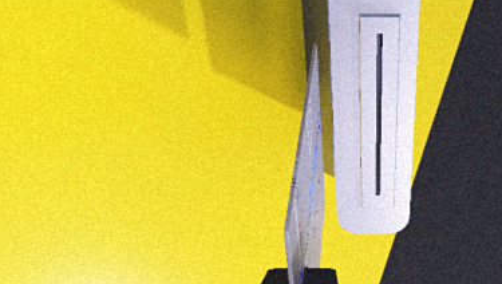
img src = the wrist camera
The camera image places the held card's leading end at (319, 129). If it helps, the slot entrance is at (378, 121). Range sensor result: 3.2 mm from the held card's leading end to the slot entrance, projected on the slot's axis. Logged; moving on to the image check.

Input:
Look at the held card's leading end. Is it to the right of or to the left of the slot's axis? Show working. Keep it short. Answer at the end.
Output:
Tip at (319, 129), slot at (378, 121)
Gap along the axis ≈ 3.2 mm
Pushed straight in, it lands at (320, 124)
Its miss has a component of 58.0 px to the left
Scale that way ≈ 3.24 px/mm
Offset = 58.0 / 3.24 = 17.9 mm
So: Left
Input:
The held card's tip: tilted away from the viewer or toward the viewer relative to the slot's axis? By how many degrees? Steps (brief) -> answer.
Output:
If it were straight, the held card would be seen about 29° from end-on
It's seen about 29° from end-on
Its tail end leans 29 - 29 = 0°
So: 0 degrees
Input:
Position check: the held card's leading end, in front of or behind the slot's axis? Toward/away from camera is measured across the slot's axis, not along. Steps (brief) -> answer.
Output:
Tip at (319, 129), slot at (378, 121)
Gap along the axis ≈ 3.2 mm
Pushed straight in, it lands at (320, 124)
Its miss has a component of 6.2 px away from the viewer
Scale that way ≈ 2.92 px/mm
Offset = 6.2 / 2.92 = 2.1 mm
So: Behind
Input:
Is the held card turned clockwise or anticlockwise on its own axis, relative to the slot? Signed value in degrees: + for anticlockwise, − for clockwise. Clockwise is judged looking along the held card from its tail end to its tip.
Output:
0
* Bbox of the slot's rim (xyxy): [375, 35, 382, 194]
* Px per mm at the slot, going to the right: 3.2
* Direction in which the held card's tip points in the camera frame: [0.00, -0.66, 0.75]
